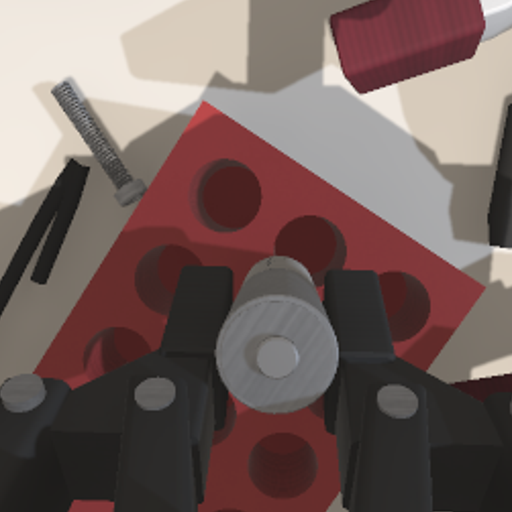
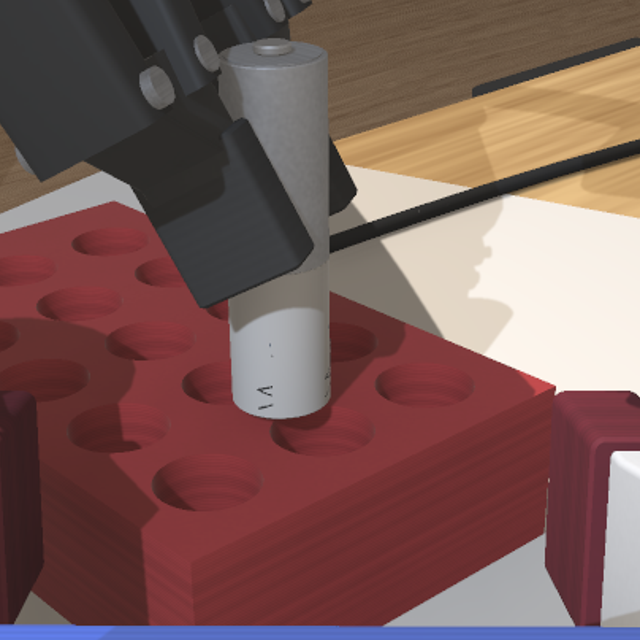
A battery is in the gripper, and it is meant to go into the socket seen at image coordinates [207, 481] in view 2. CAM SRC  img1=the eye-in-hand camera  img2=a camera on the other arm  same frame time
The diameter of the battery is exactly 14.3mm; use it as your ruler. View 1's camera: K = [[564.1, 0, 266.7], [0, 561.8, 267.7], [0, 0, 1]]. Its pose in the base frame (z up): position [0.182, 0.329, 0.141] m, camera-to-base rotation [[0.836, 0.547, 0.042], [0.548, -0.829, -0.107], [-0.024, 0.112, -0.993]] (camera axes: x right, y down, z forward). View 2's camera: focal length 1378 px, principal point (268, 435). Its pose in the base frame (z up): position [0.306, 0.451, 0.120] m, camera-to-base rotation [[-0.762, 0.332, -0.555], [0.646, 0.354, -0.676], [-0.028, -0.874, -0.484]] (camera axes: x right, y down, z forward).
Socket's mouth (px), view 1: (393, 307)
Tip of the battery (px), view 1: (278, 290)
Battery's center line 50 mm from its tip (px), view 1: (276, 355)
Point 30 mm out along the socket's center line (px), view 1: (433, 342)
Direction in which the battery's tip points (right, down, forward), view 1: [0.02, -0.11, 0.99]
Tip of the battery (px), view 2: (281, 397)
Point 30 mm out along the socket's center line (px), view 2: (195, 271)
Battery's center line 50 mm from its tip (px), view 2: (272, 52)
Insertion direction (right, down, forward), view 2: [0.03, 0.87, 0.48]
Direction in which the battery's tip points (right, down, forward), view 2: [0.03, 0.87, 0.48]
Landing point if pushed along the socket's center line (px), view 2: (281, 403)
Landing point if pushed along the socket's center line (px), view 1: (278, 289)
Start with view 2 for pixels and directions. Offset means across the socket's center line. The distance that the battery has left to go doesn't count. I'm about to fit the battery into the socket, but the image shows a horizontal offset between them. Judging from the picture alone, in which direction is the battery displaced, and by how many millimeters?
Right, 10.8 mm.
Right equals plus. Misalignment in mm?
10.8 mm
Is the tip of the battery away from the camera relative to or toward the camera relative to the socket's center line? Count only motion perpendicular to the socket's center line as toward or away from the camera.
Away
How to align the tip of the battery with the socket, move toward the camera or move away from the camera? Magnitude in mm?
Toward, 21.3 mm
